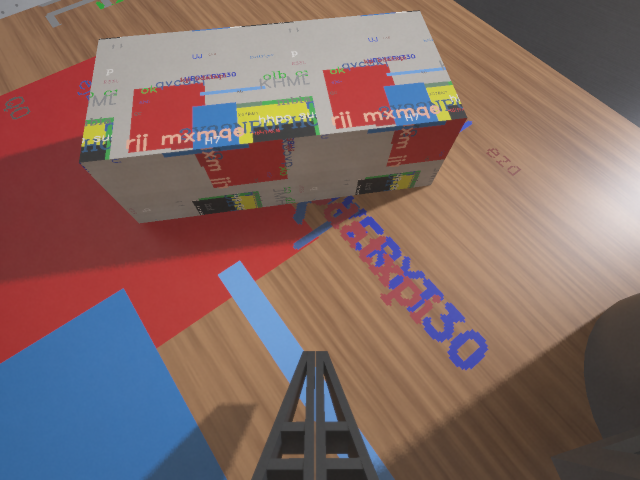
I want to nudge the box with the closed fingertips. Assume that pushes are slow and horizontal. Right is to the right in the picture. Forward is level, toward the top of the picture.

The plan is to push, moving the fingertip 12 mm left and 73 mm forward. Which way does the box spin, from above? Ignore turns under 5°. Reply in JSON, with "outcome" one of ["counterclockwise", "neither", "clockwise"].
{"outcome": "neither"}

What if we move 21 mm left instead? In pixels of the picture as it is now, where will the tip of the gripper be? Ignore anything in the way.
(234, 356)

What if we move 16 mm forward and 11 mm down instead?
(315, 305)

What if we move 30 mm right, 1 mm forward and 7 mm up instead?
(435, 348)
